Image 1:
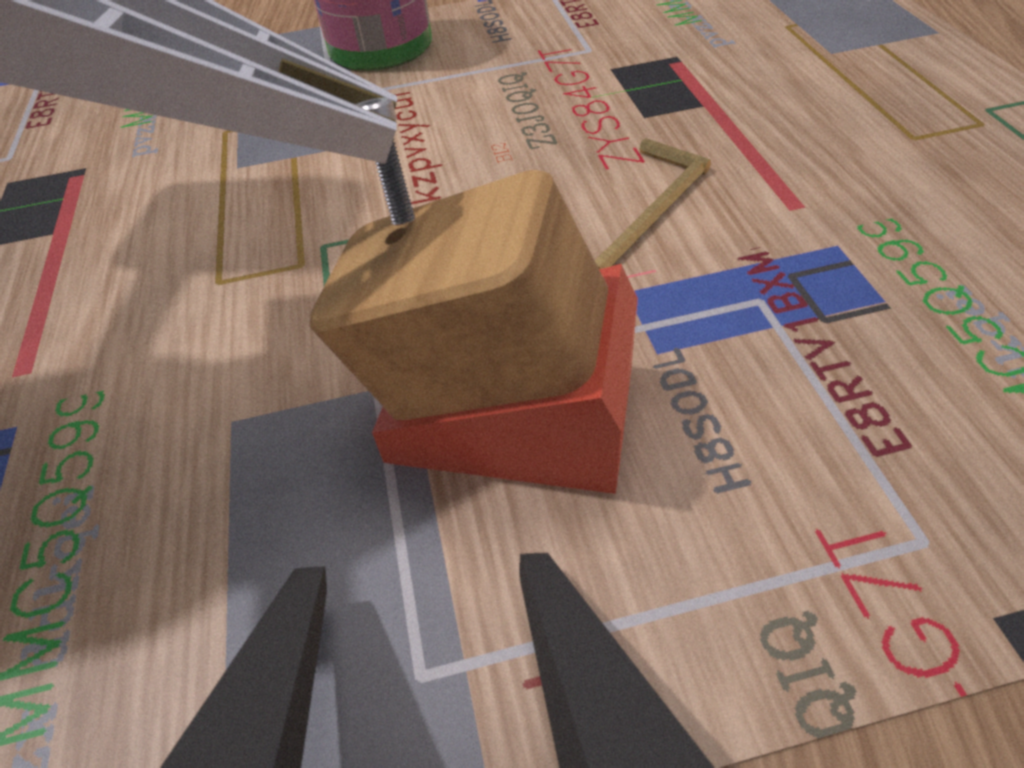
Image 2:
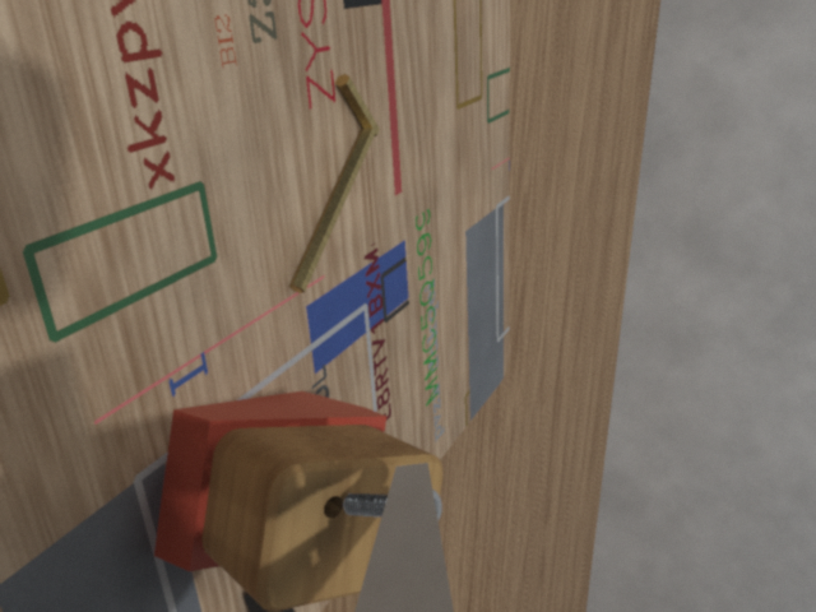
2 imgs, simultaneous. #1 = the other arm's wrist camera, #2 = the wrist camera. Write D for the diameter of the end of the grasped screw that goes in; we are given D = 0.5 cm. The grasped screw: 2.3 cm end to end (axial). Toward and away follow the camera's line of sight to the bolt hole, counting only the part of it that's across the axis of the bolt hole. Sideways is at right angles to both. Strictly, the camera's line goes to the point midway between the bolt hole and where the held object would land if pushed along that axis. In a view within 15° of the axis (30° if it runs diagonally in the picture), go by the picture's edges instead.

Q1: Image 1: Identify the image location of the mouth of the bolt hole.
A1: [395, 235]
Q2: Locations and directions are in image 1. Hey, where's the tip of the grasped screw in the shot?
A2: [403, 221]
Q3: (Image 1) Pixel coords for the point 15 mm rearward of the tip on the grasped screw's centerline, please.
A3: [383, 146]
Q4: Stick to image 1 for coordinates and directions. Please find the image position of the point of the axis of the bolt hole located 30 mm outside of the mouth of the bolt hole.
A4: [302, 107]
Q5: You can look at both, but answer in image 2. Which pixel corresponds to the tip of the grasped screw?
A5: [350, 504]
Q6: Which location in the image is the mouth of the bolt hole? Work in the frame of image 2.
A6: [333, 507]
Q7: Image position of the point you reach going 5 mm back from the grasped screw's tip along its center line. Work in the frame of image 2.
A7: [366, 504]
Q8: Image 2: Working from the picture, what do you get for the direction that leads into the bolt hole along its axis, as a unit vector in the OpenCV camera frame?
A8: [-0.63, -0.14, 0.77]
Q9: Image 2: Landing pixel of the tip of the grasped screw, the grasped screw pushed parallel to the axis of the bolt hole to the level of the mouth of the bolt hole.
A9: [345, 501]
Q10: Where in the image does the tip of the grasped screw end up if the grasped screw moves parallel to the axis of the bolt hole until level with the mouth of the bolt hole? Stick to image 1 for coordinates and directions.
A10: [409, 228]
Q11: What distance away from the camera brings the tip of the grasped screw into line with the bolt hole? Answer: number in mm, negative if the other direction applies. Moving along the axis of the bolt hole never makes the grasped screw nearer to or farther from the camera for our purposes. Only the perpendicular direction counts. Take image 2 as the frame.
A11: -2.1
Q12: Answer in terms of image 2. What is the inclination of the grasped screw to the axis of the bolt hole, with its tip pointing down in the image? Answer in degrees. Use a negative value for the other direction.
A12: 20
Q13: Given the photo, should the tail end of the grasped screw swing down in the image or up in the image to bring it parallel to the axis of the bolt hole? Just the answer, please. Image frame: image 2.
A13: down
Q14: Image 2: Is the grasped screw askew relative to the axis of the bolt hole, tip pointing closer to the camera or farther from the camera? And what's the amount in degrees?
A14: 2° closer
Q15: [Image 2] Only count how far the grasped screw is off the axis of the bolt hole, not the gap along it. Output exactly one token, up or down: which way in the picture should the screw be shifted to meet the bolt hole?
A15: down
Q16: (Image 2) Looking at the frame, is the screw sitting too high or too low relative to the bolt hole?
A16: Too high
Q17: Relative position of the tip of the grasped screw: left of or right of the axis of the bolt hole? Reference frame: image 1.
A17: right
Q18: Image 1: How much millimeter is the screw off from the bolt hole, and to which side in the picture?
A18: 3.1 mm to the right
